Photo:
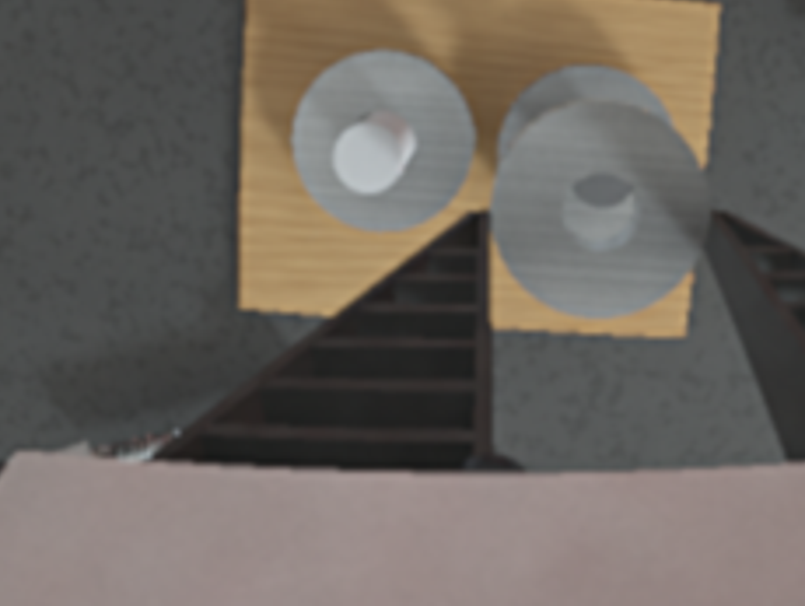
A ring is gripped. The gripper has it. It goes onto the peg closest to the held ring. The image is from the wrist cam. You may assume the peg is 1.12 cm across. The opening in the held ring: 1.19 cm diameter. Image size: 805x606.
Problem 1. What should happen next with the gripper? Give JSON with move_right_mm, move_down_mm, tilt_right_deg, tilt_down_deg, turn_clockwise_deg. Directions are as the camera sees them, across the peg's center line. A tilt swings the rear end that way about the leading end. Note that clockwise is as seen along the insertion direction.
{"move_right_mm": 1.3, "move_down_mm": -4.2, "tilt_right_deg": 2, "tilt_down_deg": 1, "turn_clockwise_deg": 0}
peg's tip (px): (603, 174)
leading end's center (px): (597, 203)
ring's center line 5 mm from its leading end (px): (599, 209)
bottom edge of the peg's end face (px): (602, 208)
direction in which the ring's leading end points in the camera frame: [0.03, -0.18, 0.98]
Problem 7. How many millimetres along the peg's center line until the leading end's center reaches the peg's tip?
Can't tell exactly from nearly end-on: probably 0 to 14 mm. A side view would help.
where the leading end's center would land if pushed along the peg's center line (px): (594, 199)
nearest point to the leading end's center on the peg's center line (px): (606, 177)
